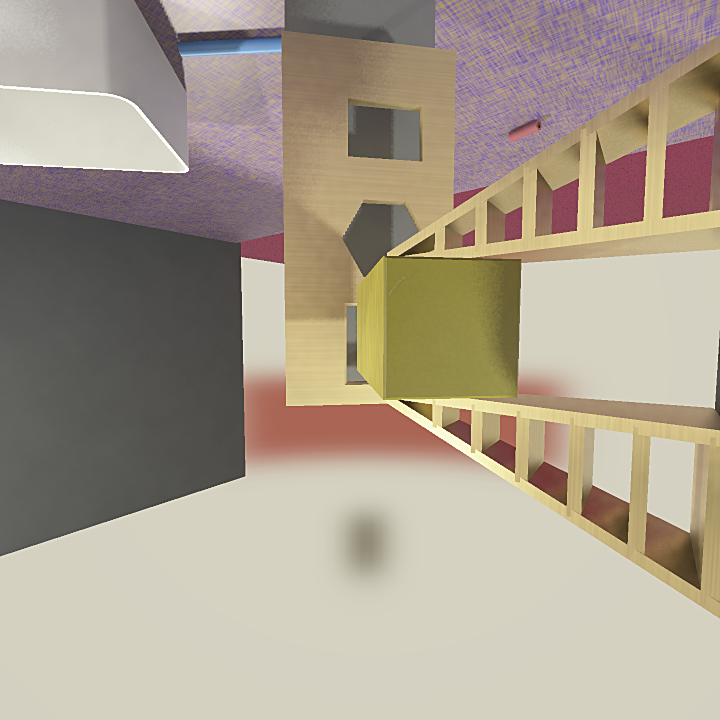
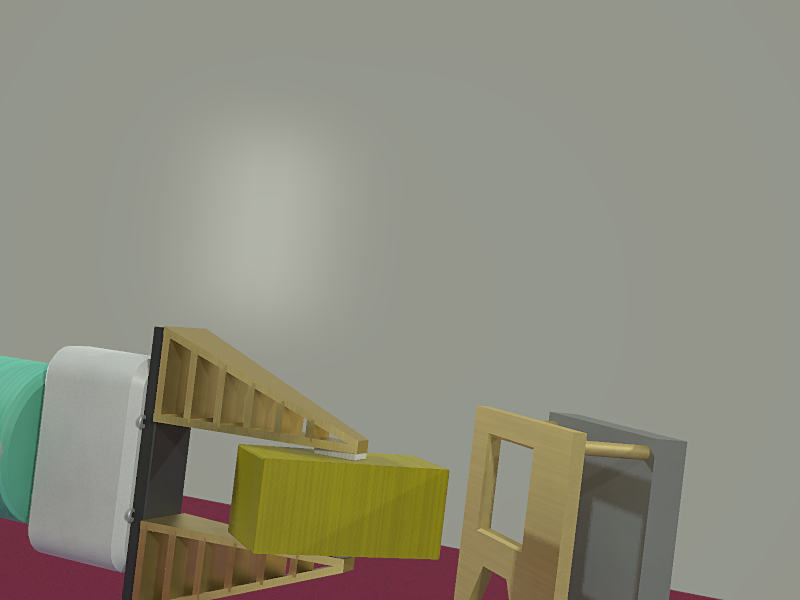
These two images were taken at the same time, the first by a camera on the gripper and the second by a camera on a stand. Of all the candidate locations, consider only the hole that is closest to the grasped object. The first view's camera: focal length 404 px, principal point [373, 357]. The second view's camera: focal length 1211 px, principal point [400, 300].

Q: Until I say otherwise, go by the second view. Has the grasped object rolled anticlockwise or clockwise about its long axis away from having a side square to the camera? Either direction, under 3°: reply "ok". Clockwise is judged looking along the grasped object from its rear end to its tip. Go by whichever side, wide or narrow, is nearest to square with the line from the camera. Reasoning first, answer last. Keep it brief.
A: Across its tip, its midline runs from [421, 547] to [431, 464]
Square to the camera, that would run from [424, 548] to [428, 463]
So it's rolled about 10° clockwise
=> Clockwise

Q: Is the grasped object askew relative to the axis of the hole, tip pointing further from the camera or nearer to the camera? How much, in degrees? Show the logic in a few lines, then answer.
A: Tip at [426, 505]
50 mm back along its center line: [293, 499]
If it were straight, that would be at [292, 498]
The difference has a component of 1.2 px nearer to the camera
At about 0.86 px/mm, that's 1.2 / 0.86 = 1.4 mm
Its rear end leans asin(1.4 / 50) = 2° that way, so its tip points further from the camera
=> Further, 2°
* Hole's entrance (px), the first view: [384, 344]
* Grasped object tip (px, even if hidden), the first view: [396, 328]
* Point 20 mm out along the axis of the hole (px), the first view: [393, 346]
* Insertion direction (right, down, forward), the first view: [-0.16, -0.07, 0.99]
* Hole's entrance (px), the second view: [504, 490]
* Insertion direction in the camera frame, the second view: [0.93, 0.11, 0.36]
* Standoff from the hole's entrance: 30.4 mm
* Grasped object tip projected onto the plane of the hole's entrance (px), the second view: [503, 510]
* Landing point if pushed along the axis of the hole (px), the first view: [382, 328]

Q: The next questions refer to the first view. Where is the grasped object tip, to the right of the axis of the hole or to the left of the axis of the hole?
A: Left

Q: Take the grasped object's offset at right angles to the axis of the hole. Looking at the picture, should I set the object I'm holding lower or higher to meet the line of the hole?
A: lower

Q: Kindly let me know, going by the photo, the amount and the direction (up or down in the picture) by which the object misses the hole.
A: Up, 7.1 mm
